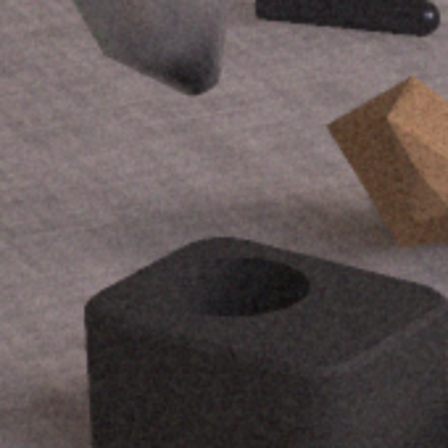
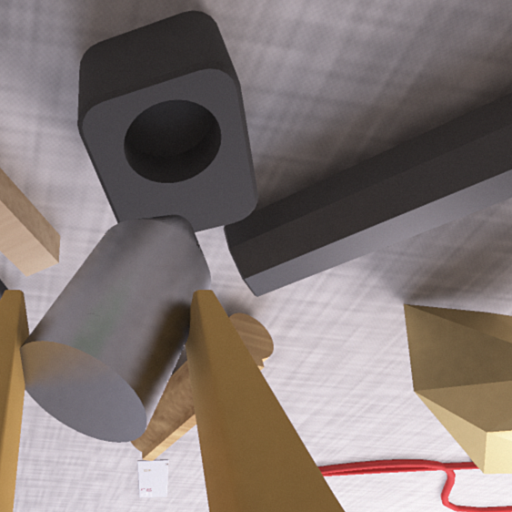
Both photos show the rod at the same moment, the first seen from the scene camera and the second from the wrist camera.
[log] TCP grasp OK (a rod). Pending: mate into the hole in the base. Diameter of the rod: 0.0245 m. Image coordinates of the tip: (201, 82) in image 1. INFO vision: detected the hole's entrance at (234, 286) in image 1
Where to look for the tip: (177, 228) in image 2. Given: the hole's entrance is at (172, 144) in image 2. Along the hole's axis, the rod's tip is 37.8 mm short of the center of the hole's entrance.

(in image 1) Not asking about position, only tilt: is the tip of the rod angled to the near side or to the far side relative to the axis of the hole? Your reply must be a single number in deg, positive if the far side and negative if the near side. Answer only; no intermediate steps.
13

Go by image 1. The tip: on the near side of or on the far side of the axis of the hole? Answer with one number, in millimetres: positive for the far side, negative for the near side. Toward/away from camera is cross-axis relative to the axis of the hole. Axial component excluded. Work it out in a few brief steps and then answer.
Image 1: tip at (201, 82), hole at (234, 286)
Image 2: tip at (177, 228), hole at (172, 144)
Let g be the gap along the axis, d the offset away from image 1's camera, and s the offset to the right in image 1
s ≈ -4.4 mm
In image 1 it looks 35.1 mm out along the axis: 0.92 g + 0.39 d = 35.1
In image 2 it looks 18.2 mm out along the axis: 0.57 g - 0.54 d + 0.62 s = 18.2
Solving: g = 37.7 mm, d = 1.0 mm
Answer: 1.0

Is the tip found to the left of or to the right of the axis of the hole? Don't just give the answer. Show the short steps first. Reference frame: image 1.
Tip at (201, 82), hole at (234, 286)
Gap along the axis ≈ 37.8 mm
Pushed straight in, it lands at (209, 285)
Its miss has a component of 25.0 px left
Scale that way ≈ 5.69 px/mm
Offset = 25.0 / 5.69 = 4.4 mm
Answer: Left

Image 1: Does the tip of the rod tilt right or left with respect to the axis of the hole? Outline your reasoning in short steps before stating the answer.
Tip at (201, 82)
10 mm back along its center line: (176, 36)
If it were straight, that would be at (199, 26)
The difference has a component of 23.5 px left
At about 5.92 px/mm, that's 23.5 / 5.92 = 4.0 mm
Its tail end leans asin(4.0 / 10) = 24° that way, so its tip points right
Answer: Right

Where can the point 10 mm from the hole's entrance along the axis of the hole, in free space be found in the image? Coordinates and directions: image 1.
(232, 234)

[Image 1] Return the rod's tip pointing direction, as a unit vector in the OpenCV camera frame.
[0.34, 0.67, 0.66]

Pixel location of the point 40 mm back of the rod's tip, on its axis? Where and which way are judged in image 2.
(98, 359)

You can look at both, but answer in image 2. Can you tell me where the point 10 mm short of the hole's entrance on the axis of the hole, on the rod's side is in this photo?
(176, 165)

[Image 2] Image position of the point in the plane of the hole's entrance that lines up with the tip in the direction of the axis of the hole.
(161, 134)

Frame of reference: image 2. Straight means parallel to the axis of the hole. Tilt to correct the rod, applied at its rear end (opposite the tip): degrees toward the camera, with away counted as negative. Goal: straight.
-10°

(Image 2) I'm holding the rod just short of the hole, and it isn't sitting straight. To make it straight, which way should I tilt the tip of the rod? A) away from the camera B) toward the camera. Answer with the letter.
B
